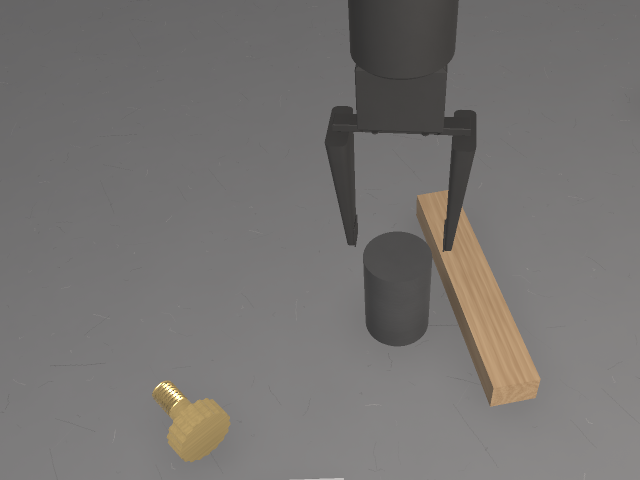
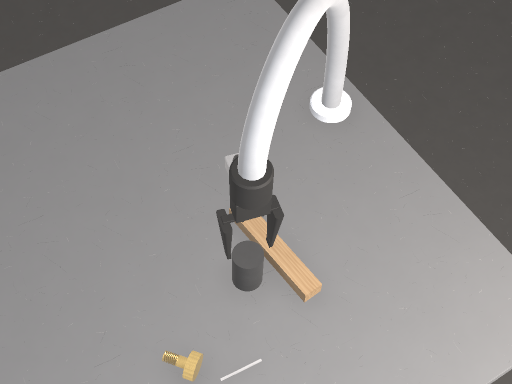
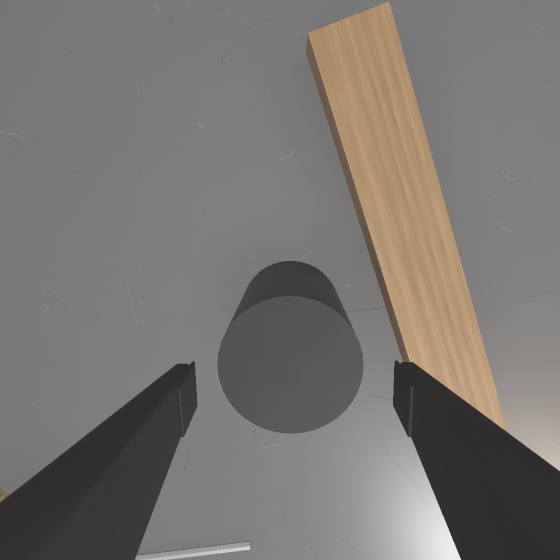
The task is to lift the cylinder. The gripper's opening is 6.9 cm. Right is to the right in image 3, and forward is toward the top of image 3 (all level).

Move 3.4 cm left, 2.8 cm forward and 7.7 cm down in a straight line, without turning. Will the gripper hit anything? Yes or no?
Yes
